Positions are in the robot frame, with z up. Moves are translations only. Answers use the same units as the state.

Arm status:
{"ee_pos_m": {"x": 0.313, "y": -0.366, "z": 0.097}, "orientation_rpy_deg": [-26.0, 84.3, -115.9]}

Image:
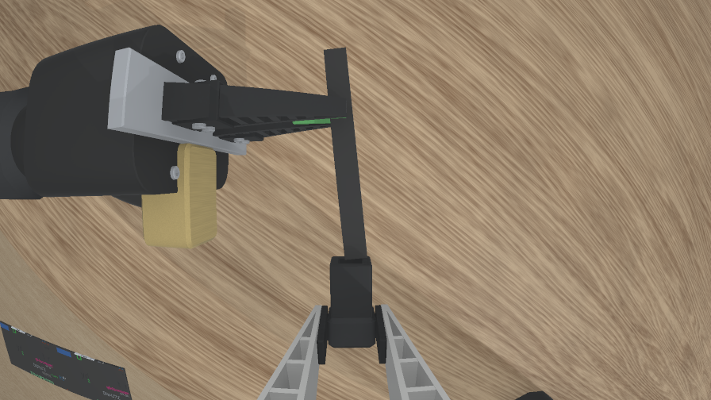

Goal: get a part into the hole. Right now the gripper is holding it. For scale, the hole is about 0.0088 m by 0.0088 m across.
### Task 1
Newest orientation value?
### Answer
[-26.0, 84.3, -115.9]

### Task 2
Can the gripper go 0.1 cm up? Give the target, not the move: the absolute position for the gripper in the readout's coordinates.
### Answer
{"x": 0.313, "y": -0.366, "z": 0.098}
